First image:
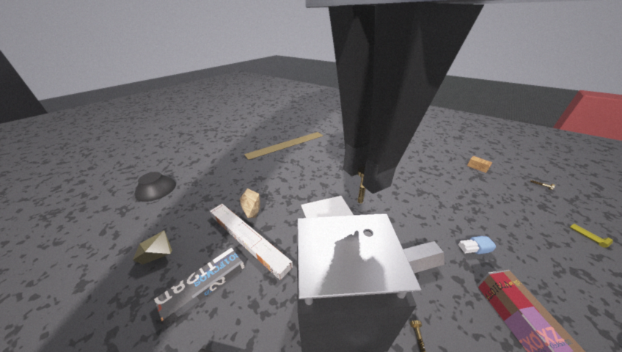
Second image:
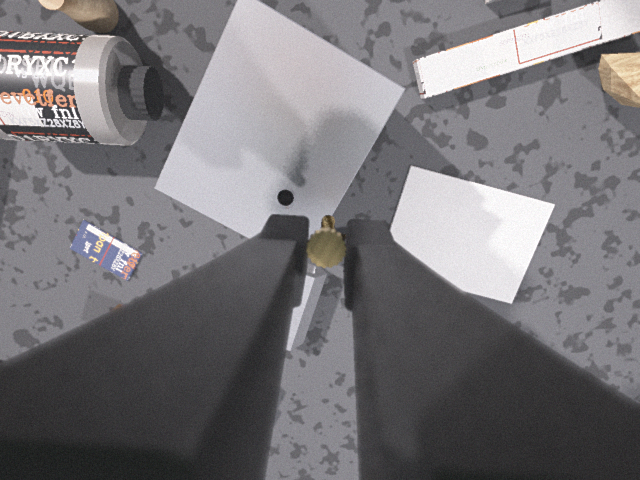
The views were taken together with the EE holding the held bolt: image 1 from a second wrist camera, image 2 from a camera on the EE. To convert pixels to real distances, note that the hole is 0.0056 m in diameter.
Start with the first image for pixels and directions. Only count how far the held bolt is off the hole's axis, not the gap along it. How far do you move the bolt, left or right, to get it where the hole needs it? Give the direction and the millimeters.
9.3 mm right

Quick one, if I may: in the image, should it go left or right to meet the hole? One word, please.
right

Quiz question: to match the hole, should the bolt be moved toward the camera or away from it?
Toward it
